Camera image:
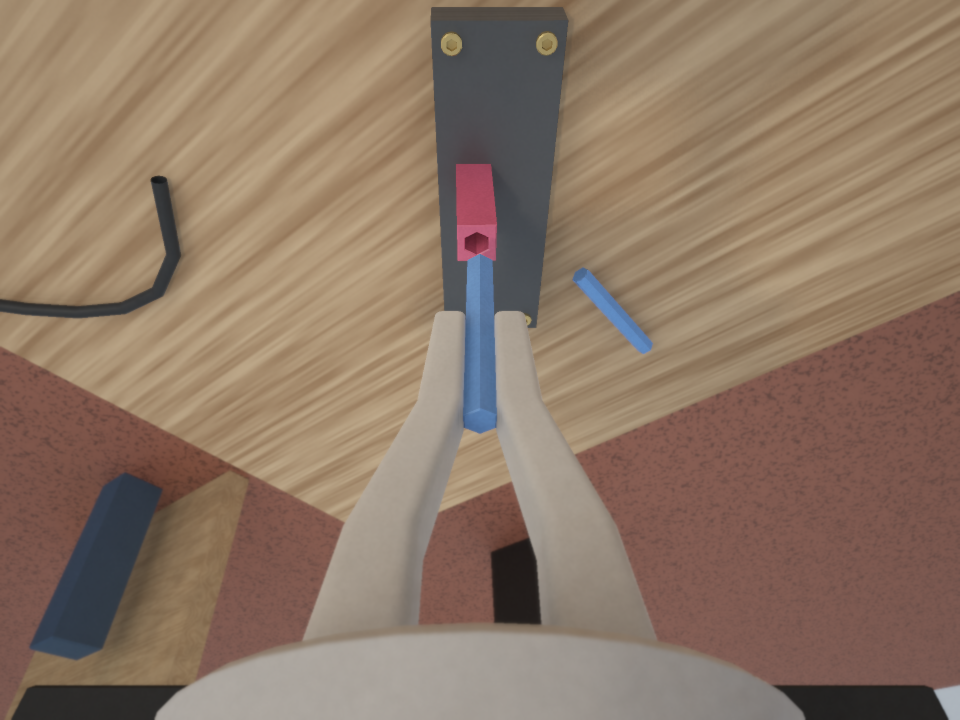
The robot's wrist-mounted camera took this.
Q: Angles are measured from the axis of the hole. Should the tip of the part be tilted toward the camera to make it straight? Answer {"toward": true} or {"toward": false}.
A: {"toward": true}
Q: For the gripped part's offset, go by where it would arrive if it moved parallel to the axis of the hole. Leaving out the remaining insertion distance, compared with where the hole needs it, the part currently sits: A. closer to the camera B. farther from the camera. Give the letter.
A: A
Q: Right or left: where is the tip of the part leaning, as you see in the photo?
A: right
